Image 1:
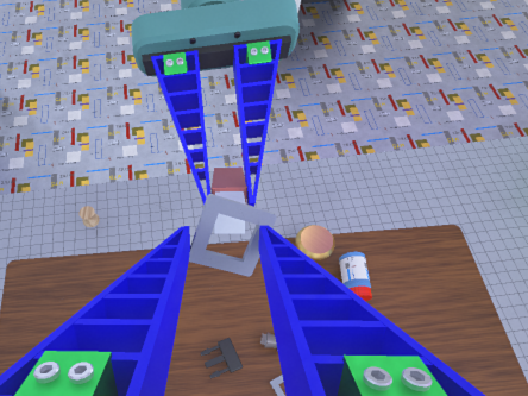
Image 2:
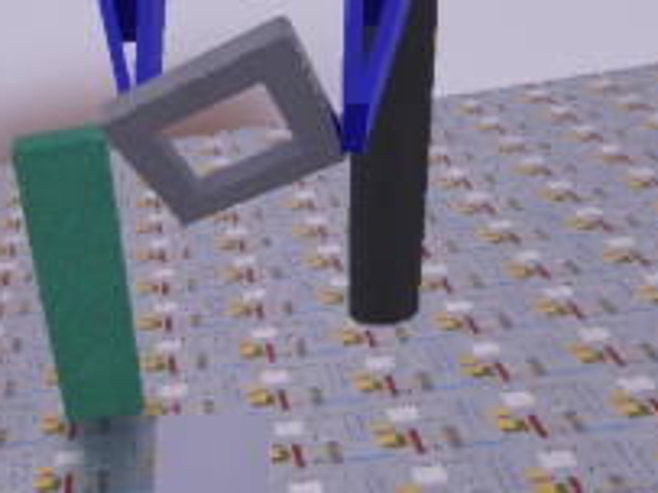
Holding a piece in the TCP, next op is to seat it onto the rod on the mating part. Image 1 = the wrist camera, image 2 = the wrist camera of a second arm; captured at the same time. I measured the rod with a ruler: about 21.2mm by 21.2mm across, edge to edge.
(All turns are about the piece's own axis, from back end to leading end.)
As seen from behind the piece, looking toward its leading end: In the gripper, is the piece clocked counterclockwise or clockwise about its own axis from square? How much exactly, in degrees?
Clockwise, 20 degrees
